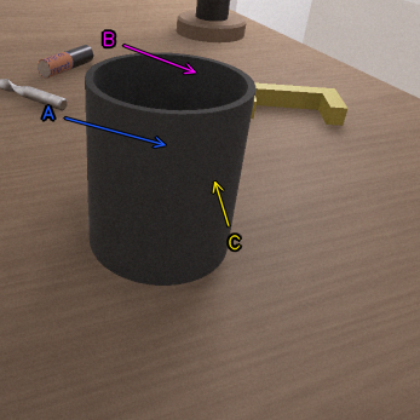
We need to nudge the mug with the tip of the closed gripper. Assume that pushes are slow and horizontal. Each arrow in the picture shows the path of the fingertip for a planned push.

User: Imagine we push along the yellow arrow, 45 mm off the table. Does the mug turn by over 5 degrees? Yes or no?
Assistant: Yes
